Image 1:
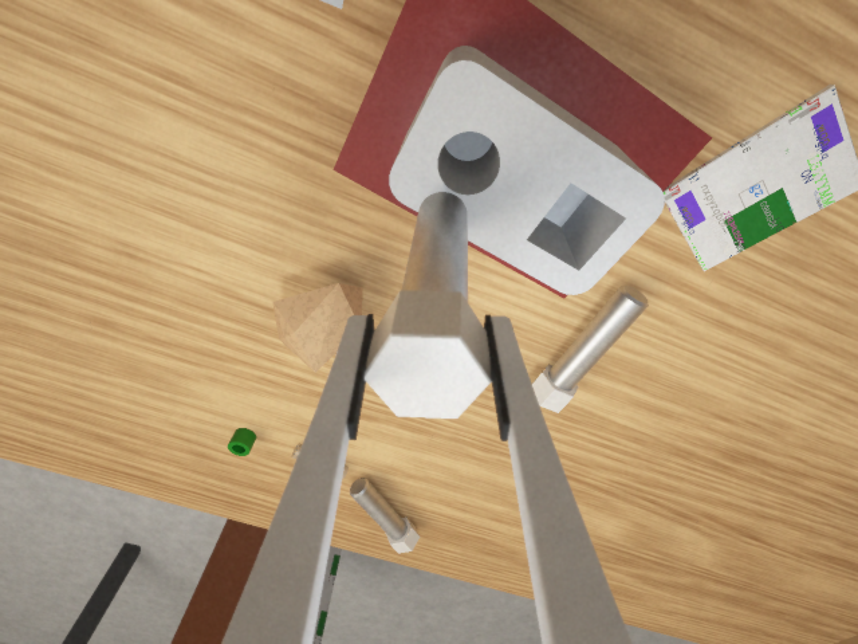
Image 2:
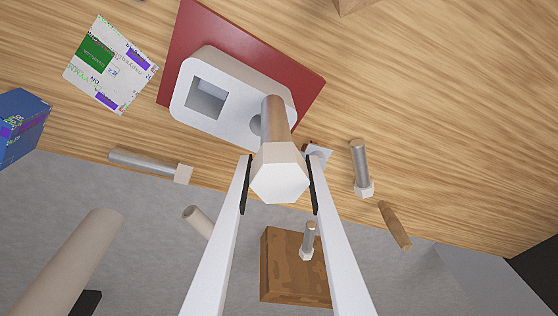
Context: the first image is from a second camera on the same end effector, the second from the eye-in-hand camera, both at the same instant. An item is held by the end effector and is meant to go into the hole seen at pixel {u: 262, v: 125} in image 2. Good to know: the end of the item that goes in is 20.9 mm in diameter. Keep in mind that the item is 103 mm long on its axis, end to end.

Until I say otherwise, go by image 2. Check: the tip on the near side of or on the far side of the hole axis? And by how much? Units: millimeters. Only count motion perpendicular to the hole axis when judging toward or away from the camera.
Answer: Near side, 20.6 mm
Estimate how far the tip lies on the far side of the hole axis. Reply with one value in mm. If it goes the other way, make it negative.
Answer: -20.6
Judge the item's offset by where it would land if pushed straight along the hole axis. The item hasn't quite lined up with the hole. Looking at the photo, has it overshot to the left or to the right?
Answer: It has overshot to the right.
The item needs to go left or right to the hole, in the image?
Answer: Left
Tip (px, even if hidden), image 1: (442, 214)
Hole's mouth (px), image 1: (468, 164)
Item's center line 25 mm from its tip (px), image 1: (440, 239)
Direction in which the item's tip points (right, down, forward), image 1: [0.07, -0.59, 0.80]
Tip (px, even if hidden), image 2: (272, 105)
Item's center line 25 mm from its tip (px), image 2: (274, 117)
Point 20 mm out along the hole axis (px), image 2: (262, 136)
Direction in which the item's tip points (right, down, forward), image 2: [-0.06, -0.59, 0.80]
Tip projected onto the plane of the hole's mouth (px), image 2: (272, 104)
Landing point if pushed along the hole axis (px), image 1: (443, 212)
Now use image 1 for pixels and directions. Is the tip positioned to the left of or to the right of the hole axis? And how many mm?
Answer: Left, 9.6 mm
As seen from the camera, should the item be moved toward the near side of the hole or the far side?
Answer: near
